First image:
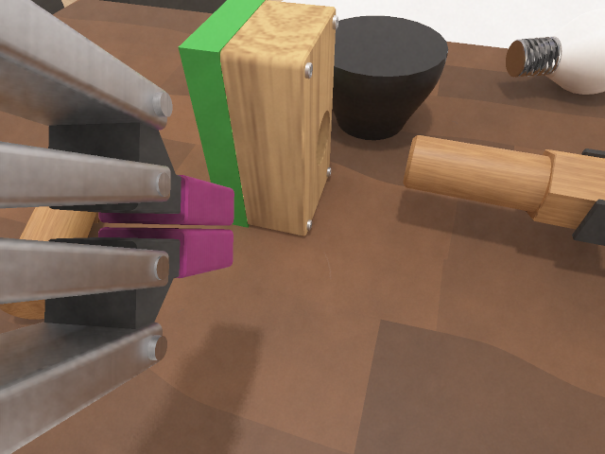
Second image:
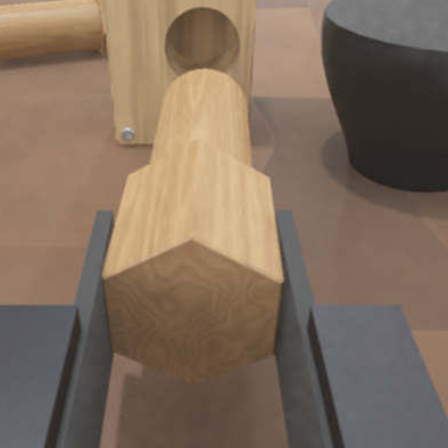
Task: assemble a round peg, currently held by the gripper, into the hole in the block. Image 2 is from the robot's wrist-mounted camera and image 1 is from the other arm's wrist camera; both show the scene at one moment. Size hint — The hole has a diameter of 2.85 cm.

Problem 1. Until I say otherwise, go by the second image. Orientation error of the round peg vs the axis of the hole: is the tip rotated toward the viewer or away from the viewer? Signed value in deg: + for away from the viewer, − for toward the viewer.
1
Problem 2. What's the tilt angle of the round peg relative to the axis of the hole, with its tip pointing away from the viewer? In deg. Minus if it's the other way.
1
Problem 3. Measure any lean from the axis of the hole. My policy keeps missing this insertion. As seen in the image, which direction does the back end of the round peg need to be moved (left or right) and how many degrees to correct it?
Right, 2 degrees
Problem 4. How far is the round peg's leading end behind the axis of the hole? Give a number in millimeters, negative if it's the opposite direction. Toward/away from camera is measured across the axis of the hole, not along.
6
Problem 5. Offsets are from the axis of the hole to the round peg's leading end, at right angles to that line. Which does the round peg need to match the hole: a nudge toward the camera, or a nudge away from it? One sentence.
It needs a nudge toward the camera.
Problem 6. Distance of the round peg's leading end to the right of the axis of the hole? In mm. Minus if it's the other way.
0
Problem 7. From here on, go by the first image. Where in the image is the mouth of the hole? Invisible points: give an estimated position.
(323, 138)
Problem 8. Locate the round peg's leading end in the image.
(407, 160)
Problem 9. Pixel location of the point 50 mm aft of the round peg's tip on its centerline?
(511, 179)
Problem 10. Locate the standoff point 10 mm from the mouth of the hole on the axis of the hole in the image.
(342, 141)
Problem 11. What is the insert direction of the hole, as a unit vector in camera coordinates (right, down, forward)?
[-0.96, -0.20, 0.19]
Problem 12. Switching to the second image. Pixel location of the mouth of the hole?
(202, 47)
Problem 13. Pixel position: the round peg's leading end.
(204, 109)
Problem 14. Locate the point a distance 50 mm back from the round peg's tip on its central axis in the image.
(200, 184)
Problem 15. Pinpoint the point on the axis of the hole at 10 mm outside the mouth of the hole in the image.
(202, 56)
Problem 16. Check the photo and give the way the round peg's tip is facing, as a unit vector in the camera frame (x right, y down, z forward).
[0.04, -0.61, 0.79]
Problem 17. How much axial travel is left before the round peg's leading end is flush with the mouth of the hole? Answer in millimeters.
45 mm
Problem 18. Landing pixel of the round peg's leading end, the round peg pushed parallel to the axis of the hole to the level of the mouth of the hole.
(202, 62)
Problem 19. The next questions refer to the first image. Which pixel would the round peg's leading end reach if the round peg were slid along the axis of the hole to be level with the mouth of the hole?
(323, 146)
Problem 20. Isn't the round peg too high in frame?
No
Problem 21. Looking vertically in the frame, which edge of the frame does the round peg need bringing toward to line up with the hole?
The top edge
